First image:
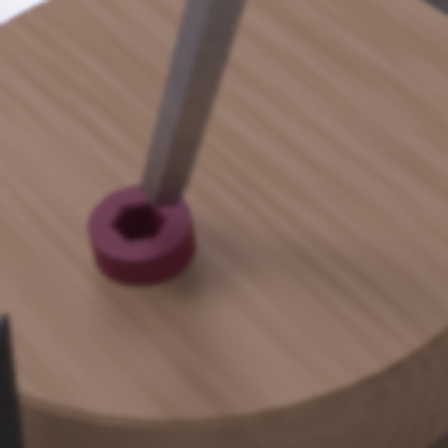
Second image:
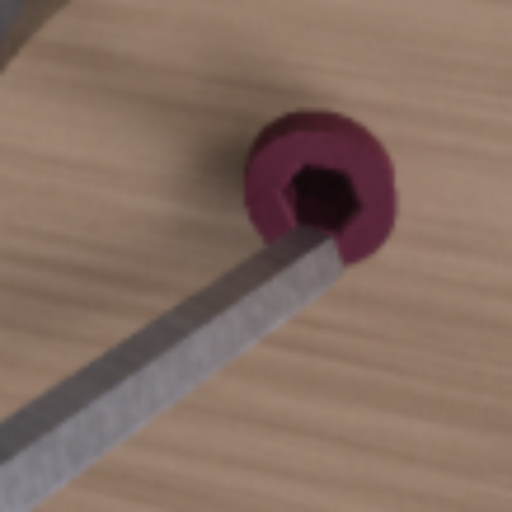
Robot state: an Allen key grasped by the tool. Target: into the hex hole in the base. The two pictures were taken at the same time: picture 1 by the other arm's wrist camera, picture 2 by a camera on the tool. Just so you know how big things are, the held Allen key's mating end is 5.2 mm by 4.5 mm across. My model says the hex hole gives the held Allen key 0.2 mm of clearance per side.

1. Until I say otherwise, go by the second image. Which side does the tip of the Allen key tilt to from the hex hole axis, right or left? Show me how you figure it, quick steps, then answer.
Tip at (314, 256)
30 mm back along its center line: (110, 399)
If it were straight, that would be at (314, 476)
The difference has a component of 207.2 px left
At about 16.75 px/mm, that's 207.2 / 16.75 = 12.4 mm
Its back end leans asin(12.4 / 30) = 24° that way, so its tip points right
So: right
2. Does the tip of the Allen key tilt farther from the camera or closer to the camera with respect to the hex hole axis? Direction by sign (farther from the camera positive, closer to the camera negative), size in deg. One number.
4
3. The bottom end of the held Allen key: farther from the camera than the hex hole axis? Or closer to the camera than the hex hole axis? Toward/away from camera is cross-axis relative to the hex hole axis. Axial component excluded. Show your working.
The second image: tip at (314, 256), hex hole at (319, 199)
The first image: tip at (163, 188), hex hole at (139, 221)
Let g be the gap along the axis, d the offset away from the second image's camera, and s the offset to the right in the second image
s ≈ -0.4 mm
In the second image it looks 4.3 mm out along the axis: 0.4 g + 0.92 d = 4.3
In the first image it looks 3.0 mm out along the axis: 0.7 g + 0.39 d + 0.59 s = 3.0
Solving: g = 2.7 mm, d = 3.5 mm
So: farther
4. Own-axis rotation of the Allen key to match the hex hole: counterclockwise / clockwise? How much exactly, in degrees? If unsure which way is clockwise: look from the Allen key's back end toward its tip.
0°
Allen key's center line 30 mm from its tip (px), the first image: (203, 46)
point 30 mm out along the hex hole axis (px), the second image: (320, 400)
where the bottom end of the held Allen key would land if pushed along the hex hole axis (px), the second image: (314, 242)
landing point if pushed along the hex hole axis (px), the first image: (166, 205)
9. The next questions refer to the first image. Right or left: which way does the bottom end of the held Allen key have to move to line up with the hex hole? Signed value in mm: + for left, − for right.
3.1
